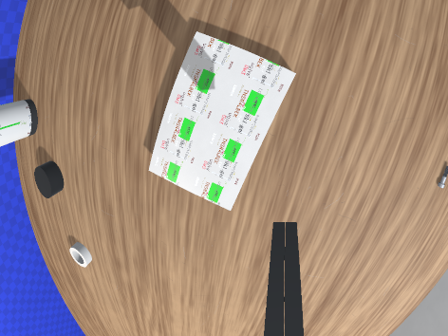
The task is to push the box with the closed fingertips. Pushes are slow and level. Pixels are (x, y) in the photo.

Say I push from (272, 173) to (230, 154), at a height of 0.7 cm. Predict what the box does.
It slides, and turns clockwise by about 10° (seen from above).
